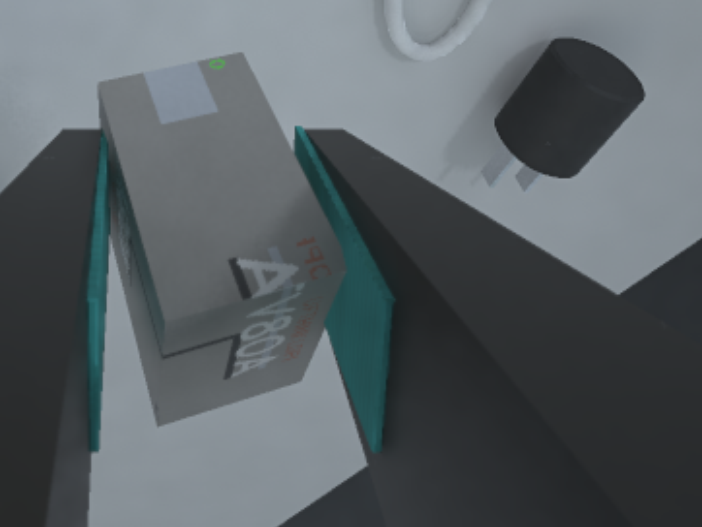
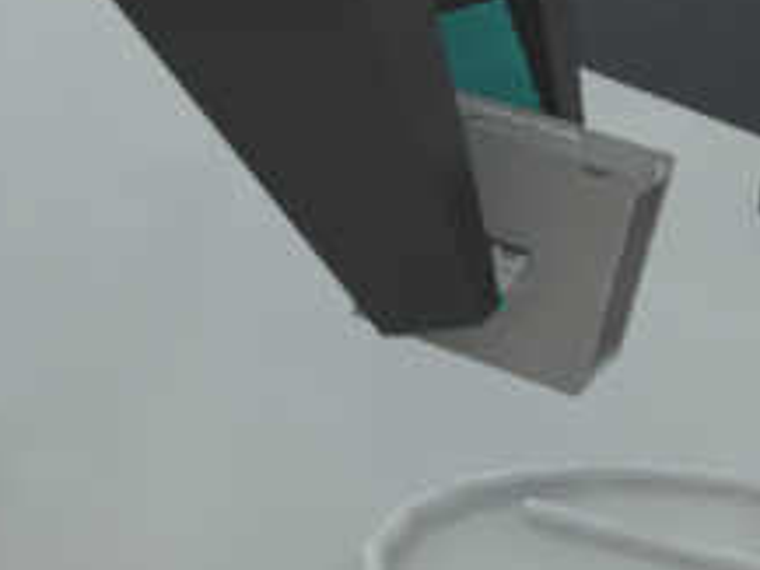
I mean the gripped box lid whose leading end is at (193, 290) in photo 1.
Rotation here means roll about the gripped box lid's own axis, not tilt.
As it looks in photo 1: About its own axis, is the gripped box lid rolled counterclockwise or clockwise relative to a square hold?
Counterclockwise

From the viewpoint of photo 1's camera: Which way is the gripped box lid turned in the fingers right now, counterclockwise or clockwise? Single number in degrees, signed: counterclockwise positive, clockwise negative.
15

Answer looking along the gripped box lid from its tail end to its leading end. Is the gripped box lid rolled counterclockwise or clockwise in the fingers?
Counterclockwise
